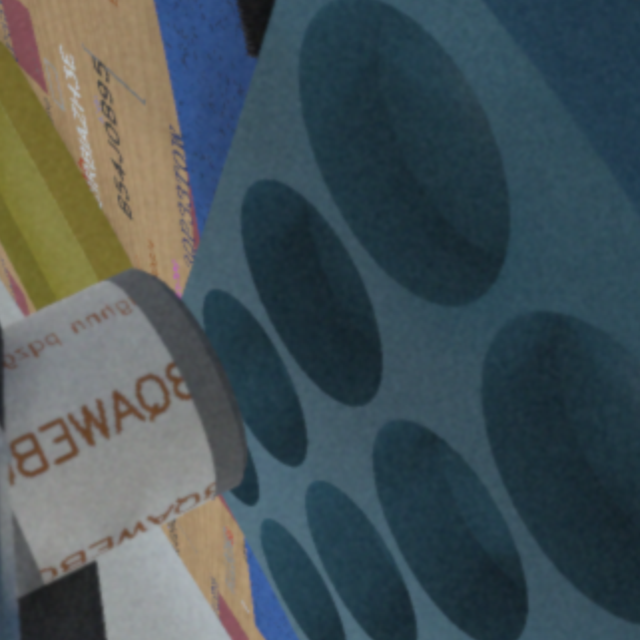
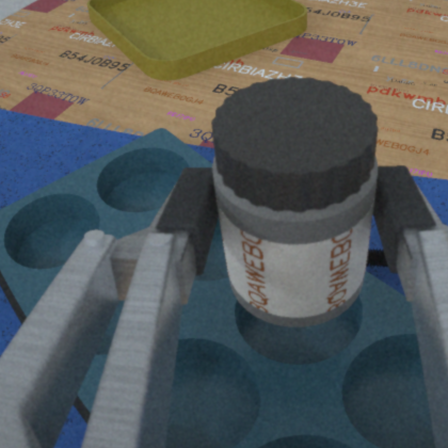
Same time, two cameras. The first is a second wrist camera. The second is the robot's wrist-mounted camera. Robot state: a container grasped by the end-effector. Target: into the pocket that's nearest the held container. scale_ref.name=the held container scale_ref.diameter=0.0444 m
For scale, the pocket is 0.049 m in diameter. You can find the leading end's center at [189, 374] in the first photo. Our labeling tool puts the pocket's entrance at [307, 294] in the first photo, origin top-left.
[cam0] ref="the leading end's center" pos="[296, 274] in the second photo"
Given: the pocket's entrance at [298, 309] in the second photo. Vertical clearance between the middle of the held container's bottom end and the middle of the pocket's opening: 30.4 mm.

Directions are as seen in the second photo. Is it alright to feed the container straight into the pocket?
No. Shift the container 6.0 mm away from the camera. Then push it straight in.
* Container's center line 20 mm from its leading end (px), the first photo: [93, 421]
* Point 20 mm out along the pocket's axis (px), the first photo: [221, 336]
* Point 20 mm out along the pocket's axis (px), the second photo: [298, 278]
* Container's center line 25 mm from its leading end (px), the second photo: [295, 224]
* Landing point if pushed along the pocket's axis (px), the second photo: [297, 322]
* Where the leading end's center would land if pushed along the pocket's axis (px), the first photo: [324, 307]
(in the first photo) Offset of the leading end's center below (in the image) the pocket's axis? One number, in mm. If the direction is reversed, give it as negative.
3.7
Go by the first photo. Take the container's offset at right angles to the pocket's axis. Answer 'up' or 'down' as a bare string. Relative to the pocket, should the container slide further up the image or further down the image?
up
